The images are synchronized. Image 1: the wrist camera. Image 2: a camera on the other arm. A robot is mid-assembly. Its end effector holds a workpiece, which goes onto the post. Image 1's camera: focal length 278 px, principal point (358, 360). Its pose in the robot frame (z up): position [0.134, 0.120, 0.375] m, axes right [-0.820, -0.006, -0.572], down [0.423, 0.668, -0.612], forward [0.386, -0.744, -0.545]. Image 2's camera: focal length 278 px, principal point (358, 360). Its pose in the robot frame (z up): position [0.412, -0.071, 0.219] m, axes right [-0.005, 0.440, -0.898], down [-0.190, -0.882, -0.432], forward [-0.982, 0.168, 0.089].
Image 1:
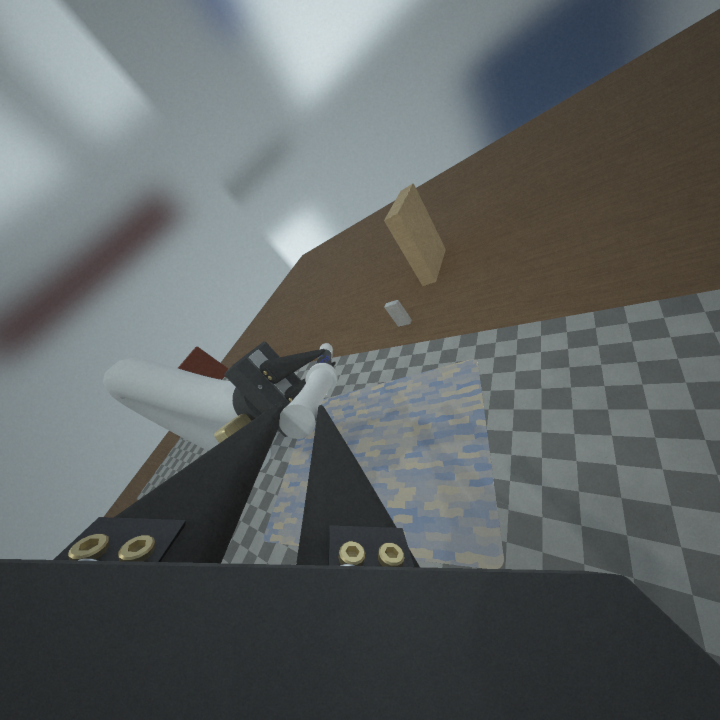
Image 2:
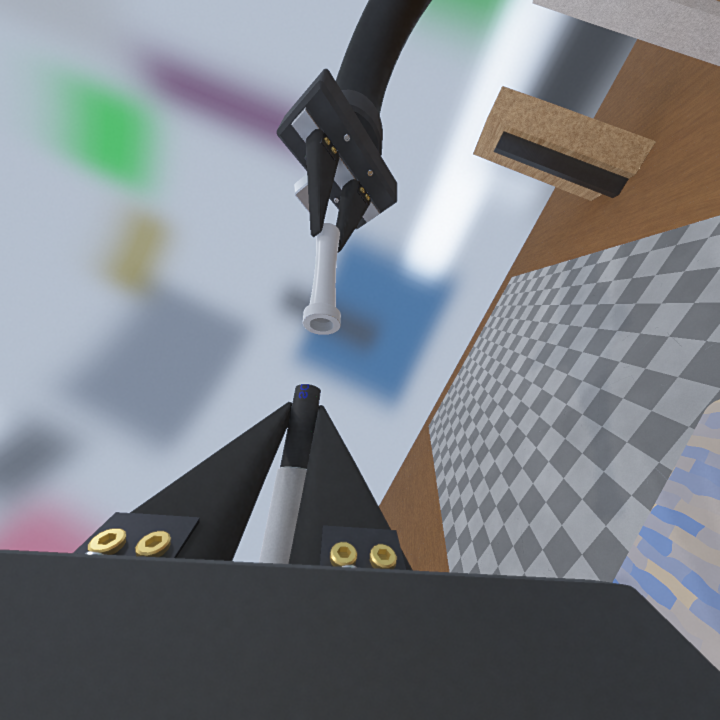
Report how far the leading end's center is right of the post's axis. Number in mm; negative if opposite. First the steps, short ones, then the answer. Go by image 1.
Leading end at (322, 377), post at (324, 363)
Gap along the axis ≈ 44.7 mm
Pushed straight on, it lands at (324, 365)
Its miss has a component of 0.4 px right
Scale that way ≈ 1.08 px/mm
Offset = 0.4 / 1.08 = 0.4 mm
=> +0.4

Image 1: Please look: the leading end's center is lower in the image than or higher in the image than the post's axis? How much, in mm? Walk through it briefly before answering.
Leading end at (322, 377), post at (324, 363)
Gap along the axis ≈ 44.7 mm
Pushed straight on, it lands at (324, 365)
Its miss has a component of 2.0 px down in the image
Scale that way ≈ 1.05 px/mm
Offset = 2.0 / 1.05 = 1.9 mm
=> lower, 1.9 mm

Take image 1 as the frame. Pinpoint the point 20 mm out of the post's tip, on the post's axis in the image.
(323, 368)

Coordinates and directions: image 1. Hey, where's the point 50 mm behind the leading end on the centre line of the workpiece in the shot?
(310, 399)

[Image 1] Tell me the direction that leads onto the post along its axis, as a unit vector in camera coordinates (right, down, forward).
[-0.09, -0.19, 0.98]

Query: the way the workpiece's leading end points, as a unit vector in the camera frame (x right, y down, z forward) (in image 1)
[0.02, -0.20, 0.98]

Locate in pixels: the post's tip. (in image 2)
(308, 389)

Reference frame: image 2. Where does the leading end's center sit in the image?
(321, 324)

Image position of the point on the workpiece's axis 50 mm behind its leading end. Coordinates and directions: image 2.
(325, 265)

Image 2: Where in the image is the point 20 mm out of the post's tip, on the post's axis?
(313, 358)

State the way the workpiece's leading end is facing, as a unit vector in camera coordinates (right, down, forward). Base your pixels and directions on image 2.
[0.00, 0.89, -0.45]

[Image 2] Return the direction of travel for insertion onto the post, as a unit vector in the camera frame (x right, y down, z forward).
[-0.05, 0.84, -0.54]

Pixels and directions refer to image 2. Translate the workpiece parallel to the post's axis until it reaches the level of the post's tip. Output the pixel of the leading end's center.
(311, 389)
